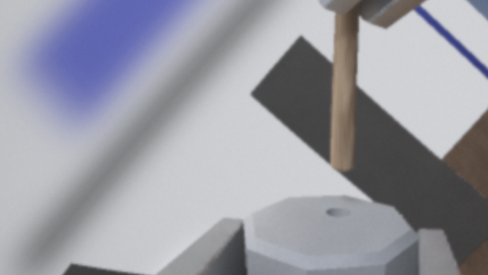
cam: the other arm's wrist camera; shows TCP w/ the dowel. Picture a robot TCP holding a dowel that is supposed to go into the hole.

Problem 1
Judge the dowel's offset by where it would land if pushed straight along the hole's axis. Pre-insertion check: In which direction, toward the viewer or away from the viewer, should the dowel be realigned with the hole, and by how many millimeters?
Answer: Away from the viewer, 2 mm

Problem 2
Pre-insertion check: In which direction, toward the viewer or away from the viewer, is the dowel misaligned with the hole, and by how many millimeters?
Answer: Toward the viewer, 2 mm

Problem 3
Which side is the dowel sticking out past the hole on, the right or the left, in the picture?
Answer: right

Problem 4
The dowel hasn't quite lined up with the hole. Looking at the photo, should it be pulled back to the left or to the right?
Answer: It should be pulled back to the left.

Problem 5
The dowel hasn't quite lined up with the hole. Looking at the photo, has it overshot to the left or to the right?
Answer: It has overshot to the right.

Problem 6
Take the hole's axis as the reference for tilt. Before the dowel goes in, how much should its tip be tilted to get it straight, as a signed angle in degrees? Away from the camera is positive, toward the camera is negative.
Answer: +6°
